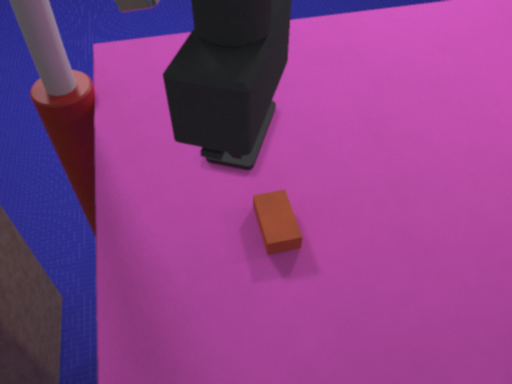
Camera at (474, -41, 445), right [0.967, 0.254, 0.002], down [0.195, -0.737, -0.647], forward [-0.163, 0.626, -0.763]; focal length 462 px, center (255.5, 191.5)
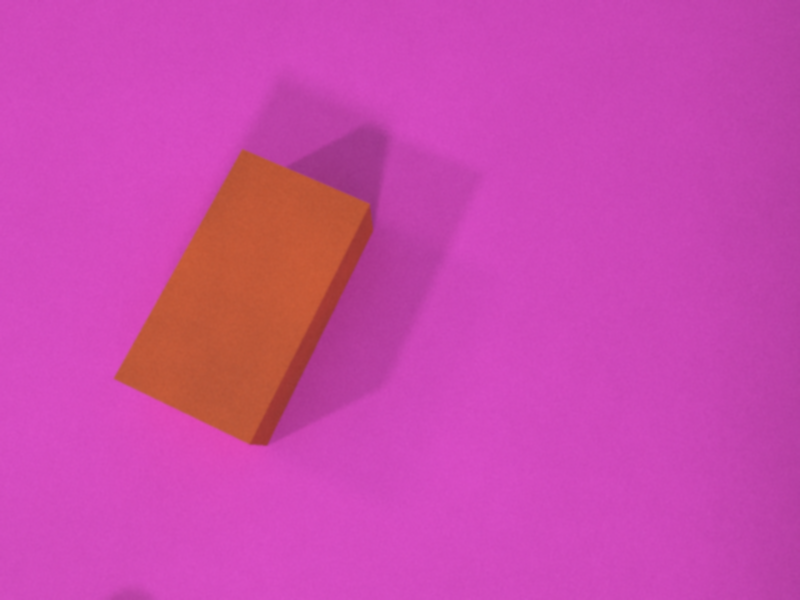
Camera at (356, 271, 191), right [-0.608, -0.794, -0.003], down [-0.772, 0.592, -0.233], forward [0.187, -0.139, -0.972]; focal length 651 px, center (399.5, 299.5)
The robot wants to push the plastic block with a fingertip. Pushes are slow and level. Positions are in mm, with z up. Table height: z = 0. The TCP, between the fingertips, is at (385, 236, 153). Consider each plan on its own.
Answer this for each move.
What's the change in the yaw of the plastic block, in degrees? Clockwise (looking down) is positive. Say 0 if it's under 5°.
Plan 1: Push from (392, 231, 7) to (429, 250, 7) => -34
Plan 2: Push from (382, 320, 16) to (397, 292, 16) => -9
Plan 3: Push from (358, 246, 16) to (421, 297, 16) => 48
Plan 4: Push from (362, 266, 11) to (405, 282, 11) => 23
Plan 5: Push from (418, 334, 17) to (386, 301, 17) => -14
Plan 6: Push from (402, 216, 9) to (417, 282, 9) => -23
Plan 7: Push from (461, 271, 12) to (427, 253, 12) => 34
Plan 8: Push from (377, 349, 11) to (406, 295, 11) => 0
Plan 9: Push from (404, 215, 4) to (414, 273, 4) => -23
